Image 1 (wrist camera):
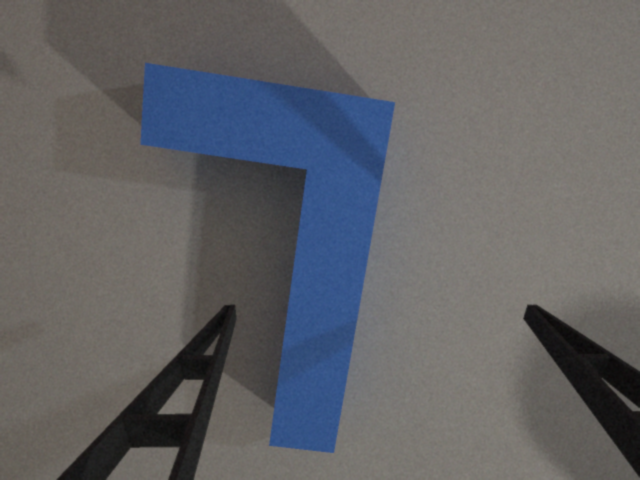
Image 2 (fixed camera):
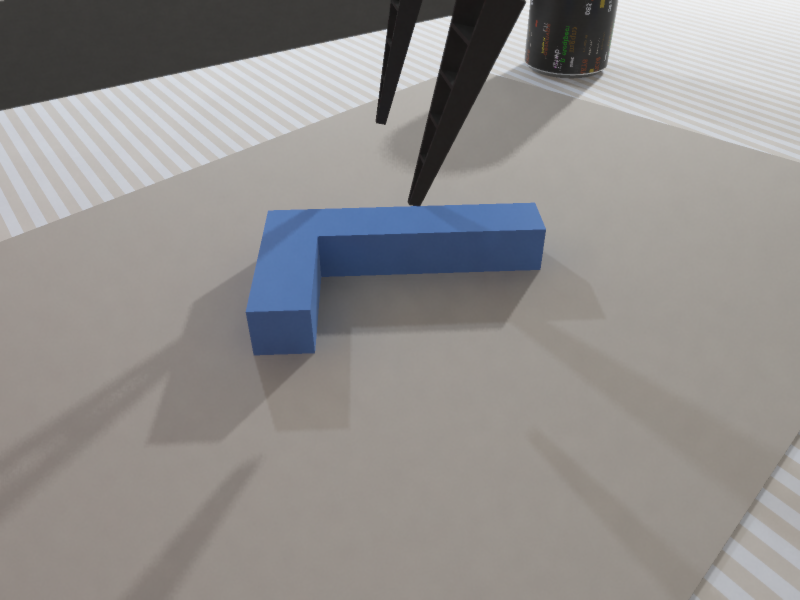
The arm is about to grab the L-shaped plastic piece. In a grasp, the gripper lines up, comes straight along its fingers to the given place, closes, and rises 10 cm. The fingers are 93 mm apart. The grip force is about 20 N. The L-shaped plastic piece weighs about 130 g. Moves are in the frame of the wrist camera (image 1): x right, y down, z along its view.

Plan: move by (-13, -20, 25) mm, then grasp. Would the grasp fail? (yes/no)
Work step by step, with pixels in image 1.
Open fingertips: (215, 247) and (456, 248)
Their height above the table: 23 mm
Way in: clear.
The fingers overlap it by 3 mm from their tips.
Width at the pads: 28 mm
Once gripped, the pads press on it about 5° from head-on.
Weight: about 130 g
Center of mass: (300, 235)
The pads can hold that.
Answer: no
